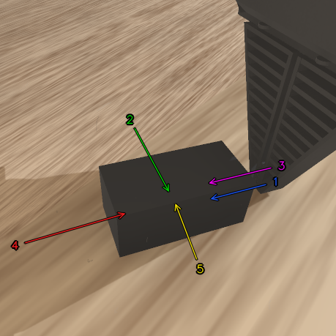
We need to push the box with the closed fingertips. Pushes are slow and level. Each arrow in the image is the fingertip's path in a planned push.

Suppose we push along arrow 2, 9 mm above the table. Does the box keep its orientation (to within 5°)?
Yes
